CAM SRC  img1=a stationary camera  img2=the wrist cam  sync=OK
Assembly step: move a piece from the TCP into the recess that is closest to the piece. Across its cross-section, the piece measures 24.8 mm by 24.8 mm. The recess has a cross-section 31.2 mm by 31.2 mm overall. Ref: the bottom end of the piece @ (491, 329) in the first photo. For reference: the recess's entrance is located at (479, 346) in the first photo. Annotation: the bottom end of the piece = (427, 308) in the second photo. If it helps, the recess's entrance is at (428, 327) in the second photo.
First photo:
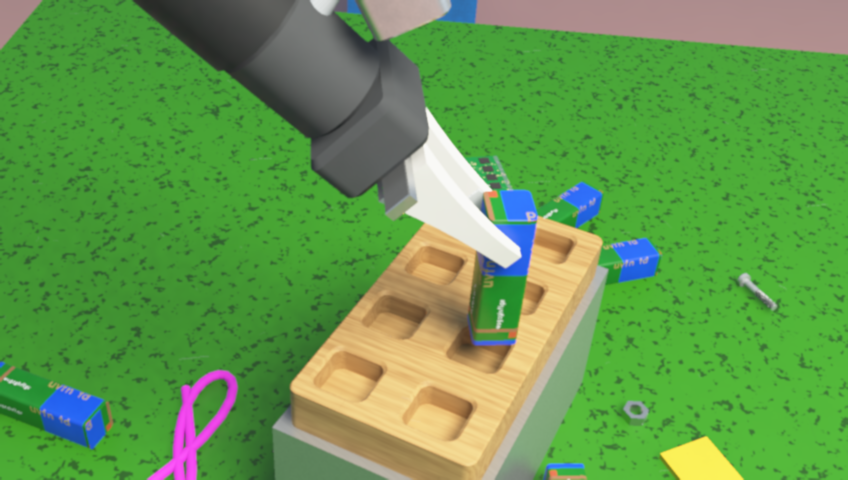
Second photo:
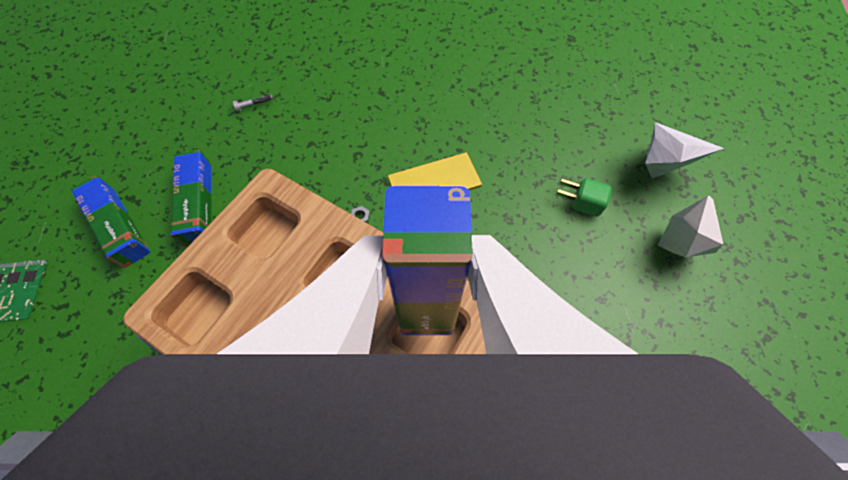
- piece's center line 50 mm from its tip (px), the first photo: (501, 261)
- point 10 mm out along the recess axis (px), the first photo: (481, 334)
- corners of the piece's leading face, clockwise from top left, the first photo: (466, 314), (509, 313), (516, 344), (472, 345)
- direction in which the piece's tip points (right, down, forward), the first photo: [-0.07, 0.78, 0.63]
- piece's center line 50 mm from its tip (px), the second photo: (427, 270)
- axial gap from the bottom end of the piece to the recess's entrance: 13.0 mm
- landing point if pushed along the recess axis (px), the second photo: (427, 316)
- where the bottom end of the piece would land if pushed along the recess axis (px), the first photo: (489, 345)

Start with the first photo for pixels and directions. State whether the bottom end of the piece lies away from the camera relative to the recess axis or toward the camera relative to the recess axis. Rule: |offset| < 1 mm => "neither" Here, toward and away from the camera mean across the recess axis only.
away

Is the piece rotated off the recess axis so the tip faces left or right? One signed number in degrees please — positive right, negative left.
-0.3

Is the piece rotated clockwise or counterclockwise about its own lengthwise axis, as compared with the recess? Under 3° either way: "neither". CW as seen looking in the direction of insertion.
counterclockwise

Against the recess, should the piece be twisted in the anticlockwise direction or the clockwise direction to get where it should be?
clockwise
